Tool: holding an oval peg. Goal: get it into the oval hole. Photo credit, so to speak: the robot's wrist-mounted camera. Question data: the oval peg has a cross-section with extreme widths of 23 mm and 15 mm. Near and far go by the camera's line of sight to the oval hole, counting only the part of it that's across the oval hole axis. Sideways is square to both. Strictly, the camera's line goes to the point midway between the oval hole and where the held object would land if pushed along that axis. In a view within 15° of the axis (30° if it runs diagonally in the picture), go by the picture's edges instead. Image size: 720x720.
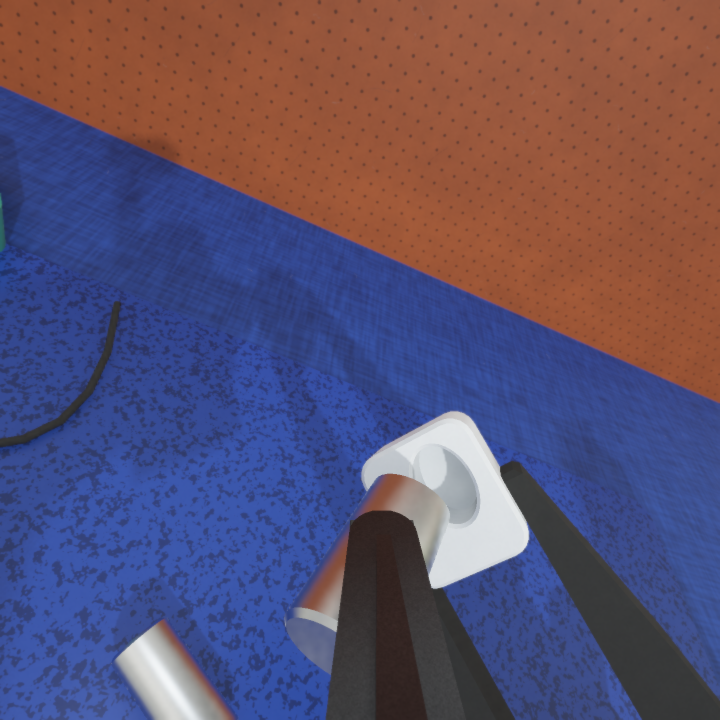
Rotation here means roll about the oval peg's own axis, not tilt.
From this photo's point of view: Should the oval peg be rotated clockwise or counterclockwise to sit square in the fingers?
counterclockwise
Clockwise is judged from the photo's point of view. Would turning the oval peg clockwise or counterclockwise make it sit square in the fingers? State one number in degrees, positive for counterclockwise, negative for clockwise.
16
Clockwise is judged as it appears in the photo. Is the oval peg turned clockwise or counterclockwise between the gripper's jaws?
clockwise
